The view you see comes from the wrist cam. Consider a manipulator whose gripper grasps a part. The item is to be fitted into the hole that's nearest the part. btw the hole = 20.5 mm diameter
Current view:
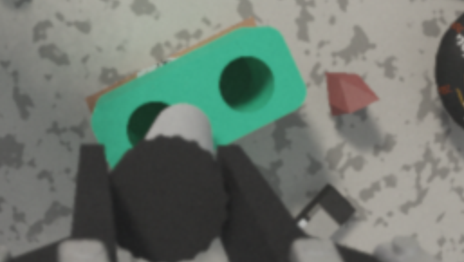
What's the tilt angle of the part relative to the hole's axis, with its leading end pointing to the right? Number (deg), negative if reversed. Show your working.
Leading end at (182, 132)
50 mm back along its center line: (176, 156)
If it were straight, that would be at (198, 157)
The difference has a component of 21.2 px to the left
At about 3.65 px/mm, that's 21.2 / 3.65 = 5.8 mm
Its rear end leans asin(5.8 / 50) = 7° that way, so its leading end points to the right
Answer: 7

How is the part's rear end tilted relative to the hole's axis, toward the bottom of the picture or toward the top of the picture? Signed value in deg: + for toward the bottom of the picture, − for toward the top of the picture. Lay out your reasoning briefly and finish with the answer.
Leading end at (182, 132)
50 mm back along its center line: (176, 156)
If it were straight, that would be at (198, 157)
The difference has a component of 0.4 px toward the top of the picture
At about 3.62 px/mm, that's 0.4 / 3.62 = 0.1 mm
Its rear end leans asin(0.1 / 50) = 0° that way
Answer: 0

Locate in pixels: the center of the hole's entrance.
(155, 129)

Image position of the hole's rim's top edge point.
(155, 100)

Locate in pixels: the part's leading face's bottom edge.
(182, 158)

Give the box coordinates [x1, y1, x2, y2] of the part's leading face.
[156, 106, 209, 158]

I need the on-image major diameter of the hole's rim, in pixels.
58 px

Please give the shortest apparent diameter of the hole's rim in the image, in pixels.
57 px

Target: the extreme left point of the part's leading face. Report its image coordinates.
(156, 132)

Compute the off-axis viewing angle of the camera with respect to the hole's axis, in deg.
8°

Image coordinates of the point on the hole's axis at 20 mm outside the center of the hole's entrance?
(158, 137)

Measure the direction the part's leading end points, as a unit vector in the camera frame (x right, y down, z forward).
[0.15, -0.08, 0.99]

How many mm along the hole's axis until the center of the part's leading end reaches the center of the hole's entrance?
Hard to tell when looking along the axis: roughly 0 to 23 mm. A side view would help.

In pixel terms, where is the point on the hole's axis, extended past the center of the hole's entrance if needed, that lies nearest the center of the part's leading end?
(156, 134)

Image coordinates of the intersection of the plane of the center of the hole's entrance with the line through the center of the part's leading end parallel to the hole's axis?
(180, 128)
